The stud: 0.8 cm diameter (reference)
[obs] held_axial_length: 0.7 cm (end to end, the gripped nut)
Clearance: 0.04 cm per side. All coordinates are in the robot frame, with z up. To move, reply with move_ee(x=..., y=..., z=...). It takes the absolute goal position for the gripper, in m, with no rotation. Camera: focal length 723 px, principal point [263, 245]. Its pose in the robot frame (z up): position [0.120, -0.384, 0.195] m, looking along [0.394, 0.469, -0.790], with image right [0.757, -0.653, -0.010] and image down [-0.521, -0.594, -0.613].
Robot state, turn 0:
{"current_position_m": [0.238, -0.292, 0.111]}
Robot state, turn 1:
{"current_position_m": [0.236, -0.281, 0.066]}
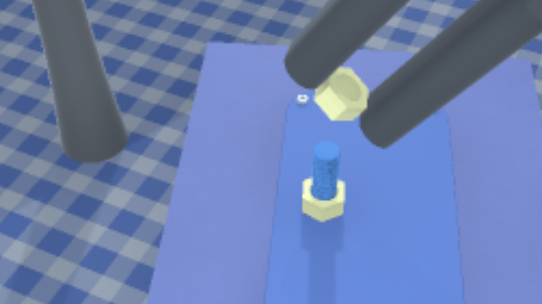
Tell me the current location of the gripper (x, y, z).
[0.236, -0.281, 0.066]

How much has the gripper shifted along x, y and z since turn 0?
[-0.002, 0.011, -0.045]

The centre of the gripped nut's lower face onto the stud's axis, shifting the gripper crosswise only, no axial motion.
move_ee(x=0.234, y=-0.282, z=0.066)
